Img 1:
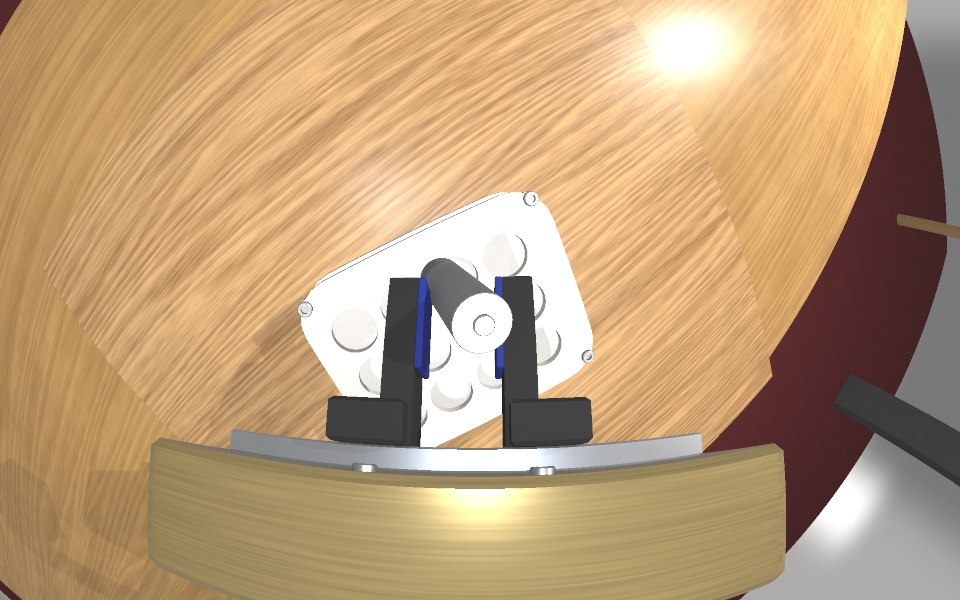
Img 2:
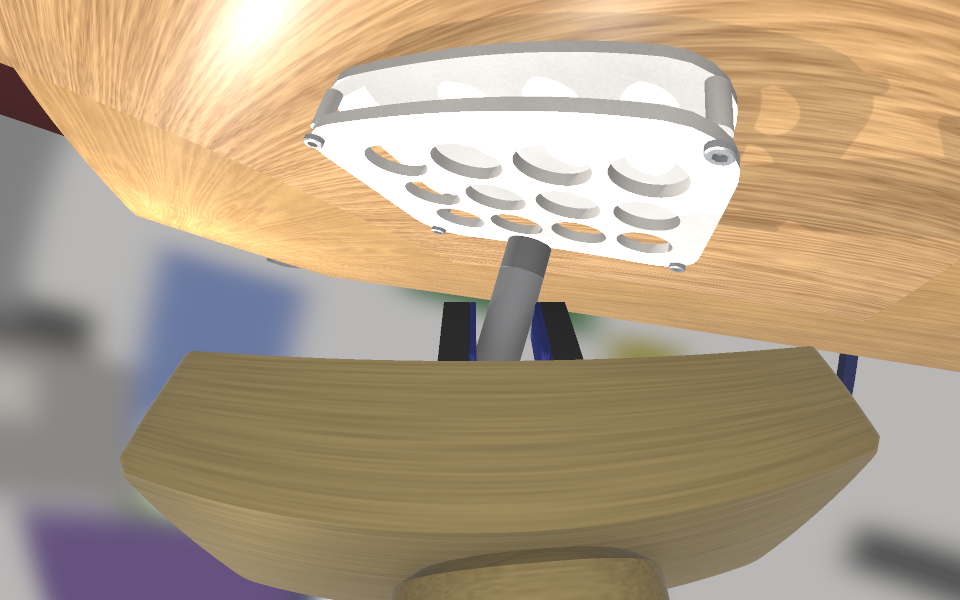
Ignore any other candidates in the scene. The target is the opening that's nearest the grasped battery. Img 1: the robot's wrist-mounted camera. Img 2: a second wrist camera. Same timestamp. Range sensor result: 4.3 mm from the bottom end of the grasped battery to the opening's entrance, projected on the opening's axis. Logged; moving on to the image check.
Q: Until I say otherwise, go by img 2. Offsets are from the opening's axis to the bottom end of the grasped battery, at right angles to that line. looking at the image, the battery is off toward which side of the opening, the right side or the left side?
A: the right side
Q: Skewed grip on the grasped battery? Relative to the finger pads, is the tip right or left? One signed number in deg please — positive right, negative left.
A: 17
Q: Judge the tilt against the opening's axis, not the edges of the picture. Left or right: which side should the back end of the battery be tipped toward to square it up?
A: Right
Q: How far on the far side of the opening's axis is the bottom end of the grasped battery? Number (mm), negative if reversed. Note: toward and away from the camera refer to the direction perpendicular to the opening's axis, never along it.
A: 2.4
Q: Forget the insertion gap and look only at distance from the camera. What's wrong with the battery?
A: Too far from the camera.
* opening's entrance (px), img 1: (455, 280)
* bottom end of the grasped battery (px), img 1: (440, 278)
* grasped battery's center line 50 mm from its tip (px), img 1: (483, 324)
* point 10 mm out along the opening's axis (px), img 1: (460, 286)
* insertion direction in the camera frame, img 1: [-0.22, -0.27, 0.94]
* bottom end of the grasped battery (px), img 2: (530, 243)
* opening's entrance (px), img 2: (516, 224)
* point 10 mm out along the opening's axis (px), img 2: (509, 254)
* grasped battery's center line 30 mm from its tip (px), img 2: (504, 333)
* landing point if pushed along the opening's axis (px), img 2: (533, 230)
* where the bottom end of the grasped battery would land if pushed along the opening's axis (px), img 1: (439, 275)
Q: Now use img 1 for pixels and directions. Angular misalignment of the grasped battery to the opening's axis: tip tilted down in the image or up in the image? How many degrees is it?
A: 0°
